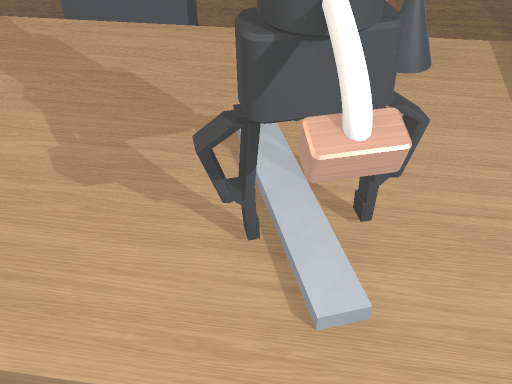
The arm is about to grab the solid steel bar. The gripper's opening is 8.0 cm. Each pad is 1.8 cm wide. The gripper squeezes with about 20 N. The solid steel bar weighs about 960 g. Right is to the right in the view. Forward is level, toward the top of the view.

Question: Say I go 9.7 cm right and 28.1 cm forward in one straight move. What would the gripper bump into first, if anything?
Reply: The solid steel bar
